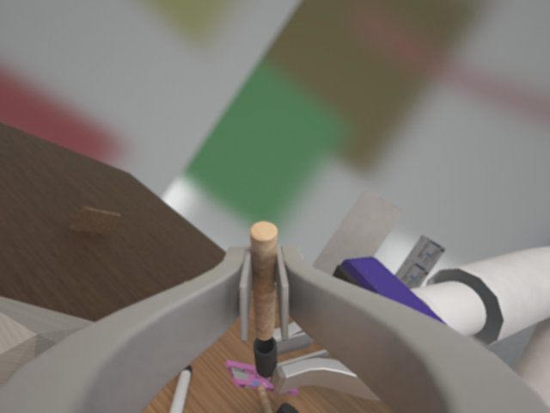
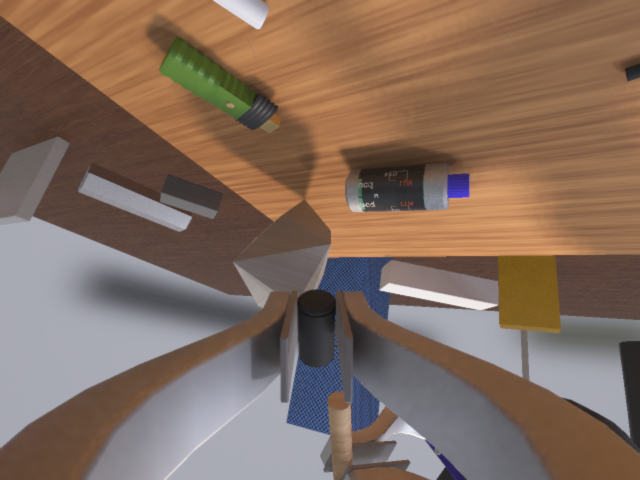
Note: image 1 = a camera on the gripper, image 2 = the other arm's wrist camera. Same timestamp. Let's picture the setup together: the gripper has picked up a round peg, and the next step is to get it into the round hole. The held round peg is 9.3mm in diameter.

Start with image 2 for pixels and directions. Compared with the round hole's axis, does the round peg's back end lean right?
Yes
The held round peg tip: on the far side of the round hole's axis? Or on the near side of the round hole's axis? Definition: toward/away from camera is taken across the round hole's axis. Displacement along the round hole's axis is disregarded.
Far side
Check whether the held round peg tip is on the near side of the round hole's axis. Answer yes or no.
No
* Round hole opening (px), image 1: [265, 344]
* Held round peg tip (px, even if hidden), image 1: [264, 331]
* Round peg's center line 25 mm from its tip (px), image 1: [264, 299]
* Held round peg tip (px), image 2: [338, 399]
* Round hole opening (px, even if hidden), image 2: [316, 353]
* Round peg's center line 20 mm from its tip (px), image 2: [340, 432]
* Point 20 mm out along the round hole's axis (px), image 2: [316, 392]
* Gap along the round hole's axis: 28 mm
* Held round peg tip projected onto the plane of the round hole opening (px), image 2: [341, 346]
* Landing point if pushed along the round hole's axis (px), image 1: [266, 362]
